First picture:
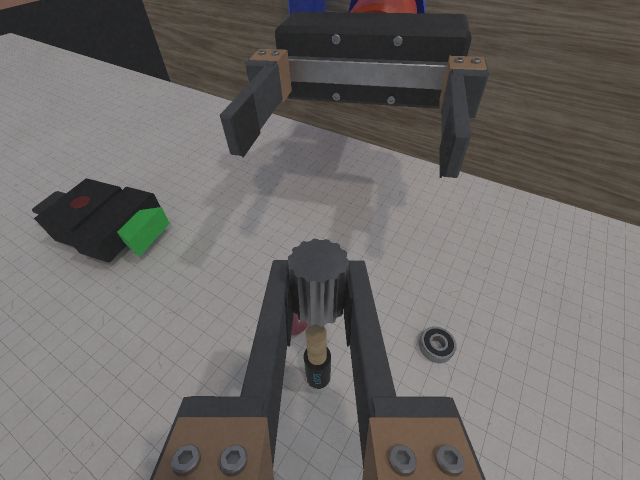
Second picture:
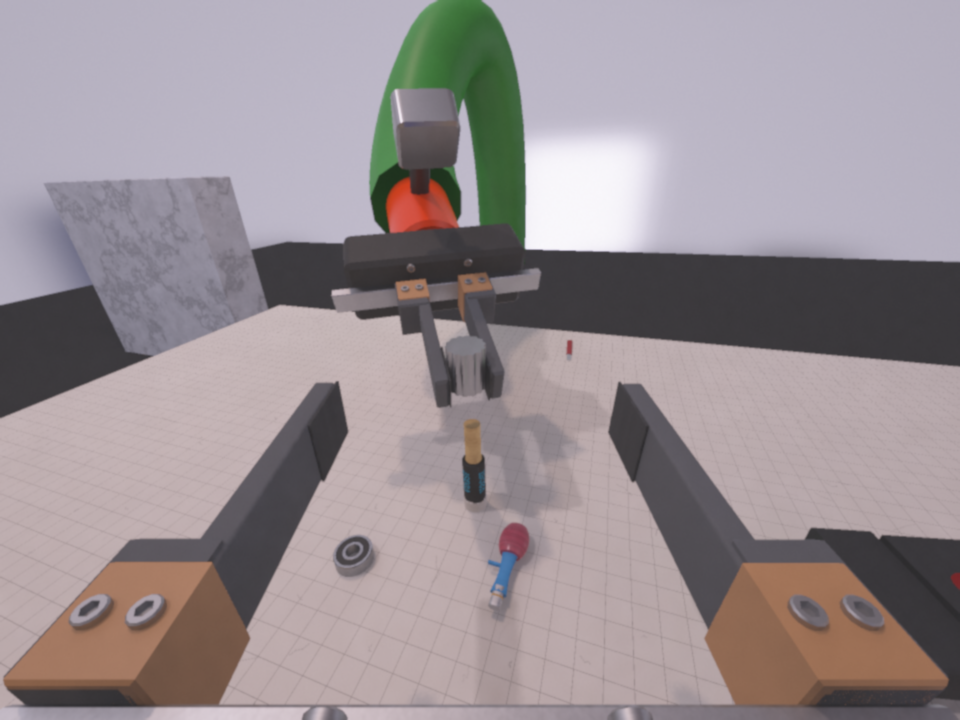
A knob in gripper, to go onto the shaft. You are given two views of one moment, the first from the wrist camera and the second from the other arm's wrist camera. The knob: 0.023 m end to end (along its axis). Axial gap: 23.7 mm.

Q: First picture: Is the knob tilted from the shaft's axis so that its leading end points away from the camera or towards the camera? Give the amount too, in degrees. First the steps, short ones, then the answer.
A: If it were straight, the knob would be seen about 30° from end-on
It's seen about 36° from end-on
Its rear end leans 36 - 30 = 6° away from the camera, so its leading end points towards the camera
=> 6° towards

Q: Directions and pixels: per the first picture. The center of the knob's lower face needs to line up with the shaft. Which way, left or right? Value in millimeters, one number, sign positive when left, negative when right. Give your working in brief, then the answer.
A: Leading end at (318, 303), shaft at (315, 333)
Gap along the axis ≈ 23.7 mm
Pushed straight on, it lands at (319, 333)
Its miss has a component of 3.9 px right
Scale that way ≈ 2.42 px/mm
Offset = 3.9 / 2.42 = 1.6 mm
=> 1.6

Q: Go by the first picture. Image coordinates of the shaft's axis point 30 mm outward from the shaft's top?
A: (313, 294)

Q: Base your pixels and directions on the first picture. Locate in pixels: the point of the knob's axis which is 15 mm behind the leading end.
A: (318, 276)

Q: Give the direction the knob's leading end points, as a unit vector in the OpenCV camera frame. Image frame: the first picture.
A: [0.00, 0.73, 0.68]

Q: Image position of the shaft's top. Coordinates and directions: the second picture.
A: (471, 423)

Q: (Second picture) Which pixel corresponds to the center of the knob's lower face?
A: (467, 385)

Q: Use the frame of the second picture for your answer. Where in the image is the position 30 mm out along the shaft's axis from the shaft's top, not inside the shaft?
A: (469, 373)

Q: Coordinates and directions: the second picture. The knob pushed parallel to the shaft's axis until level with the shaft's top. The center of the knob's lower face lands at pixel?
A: (469, 424)
